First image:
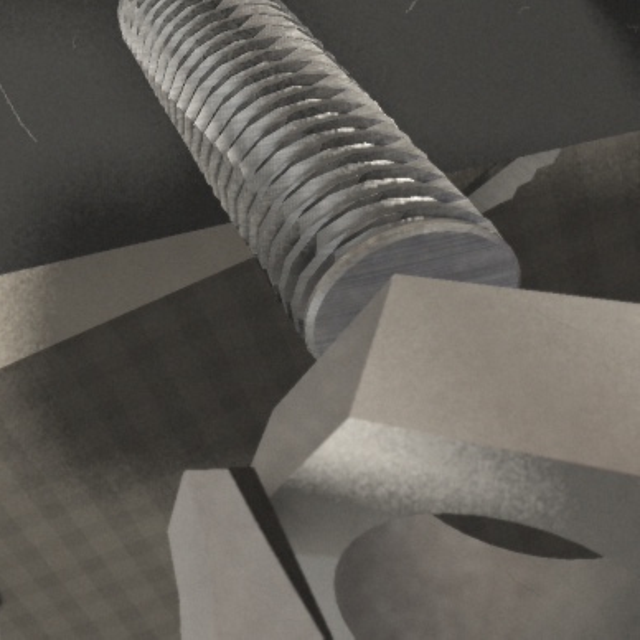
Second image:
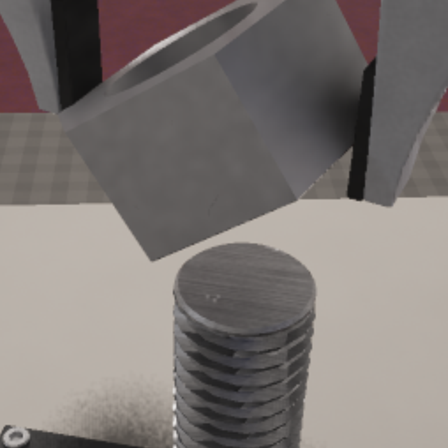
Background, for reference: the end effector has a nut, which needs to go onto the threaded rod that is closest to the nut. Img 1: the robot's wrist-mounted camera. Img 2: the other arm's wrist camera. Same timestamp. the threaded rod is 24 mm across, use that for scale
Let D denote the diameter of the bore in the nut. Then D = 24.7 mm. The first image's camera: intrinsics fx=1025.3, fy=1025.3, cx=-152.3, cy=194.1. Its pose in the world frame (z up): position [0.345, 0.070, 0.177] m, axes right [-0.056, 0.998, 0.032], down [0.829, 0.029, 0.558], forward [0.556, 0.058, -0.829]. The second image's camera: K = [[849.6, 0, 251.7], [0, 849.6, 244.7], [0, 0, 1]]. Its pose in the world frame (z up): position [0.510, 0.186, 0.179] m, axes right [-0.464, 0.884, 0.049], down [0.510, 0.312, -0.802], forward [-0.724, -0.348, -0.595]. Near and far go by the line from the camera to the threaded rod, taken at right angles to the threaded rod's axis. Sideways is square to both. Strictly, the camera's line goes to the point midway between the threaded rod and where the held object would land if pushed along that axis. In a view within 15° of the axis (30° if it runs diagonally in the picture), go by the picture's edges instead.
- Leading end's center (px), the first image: (524, 459)
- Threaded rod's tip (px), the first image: (414, 311)
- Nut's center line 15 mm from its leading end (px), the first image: (508, 581)
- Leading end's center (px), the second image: (251, 171)
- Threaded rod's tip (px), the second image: (245, 282)
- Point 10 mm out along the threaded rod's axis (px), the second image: (248, 232)
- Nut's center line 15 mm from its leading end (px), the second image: (199, 82)
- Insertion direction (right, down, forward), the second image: [-0.05, 0.80, 0.60]
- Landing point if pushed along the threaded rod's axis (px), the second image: (245, 282)
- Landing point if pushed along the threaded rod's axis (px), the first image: (414, 311)
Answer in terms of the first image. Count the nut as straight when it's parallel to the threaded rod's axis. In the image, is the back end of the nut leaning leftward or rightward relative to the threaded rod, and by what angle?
Leftward, 27°
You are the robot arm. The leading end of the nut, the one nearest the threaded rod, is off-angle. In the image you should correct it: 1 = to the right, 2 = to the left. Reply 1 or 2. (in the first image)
2
